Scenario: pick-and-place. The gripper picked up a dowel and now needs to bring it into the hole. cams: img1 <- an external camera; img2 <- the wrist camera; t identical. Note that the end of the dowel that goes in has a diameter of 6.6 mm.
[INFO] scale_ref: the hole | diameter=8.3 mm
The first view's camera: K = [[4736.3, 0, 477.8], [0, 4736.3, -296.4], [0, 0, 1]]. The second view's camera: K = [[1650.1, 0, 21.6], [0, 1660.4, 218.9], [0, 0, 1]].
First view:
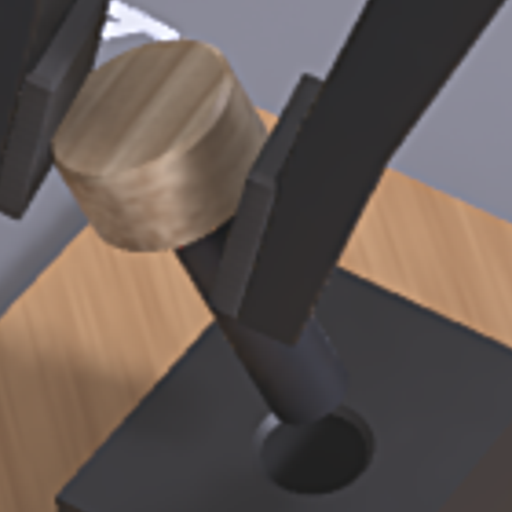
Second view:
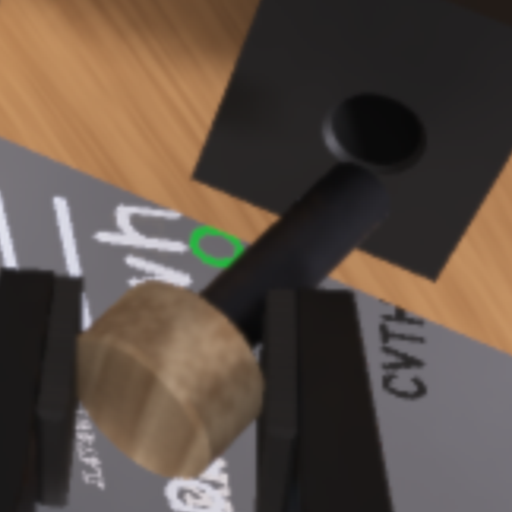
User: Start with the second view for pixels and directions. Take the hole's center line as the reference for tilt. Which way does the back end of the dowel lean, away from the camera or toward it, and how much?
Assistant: Away from the camera, 6 degrees.
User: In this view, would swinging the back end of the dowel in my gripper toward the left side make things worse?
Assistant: Yes
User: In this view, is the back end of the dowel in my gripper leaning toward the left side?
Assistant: Yes
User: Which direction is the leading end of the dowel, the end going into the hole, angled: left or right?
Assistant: right
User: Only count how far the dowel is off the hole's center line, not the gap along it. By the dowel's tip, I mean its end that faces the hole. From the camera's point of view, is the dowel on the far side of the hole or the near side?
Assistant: The far side
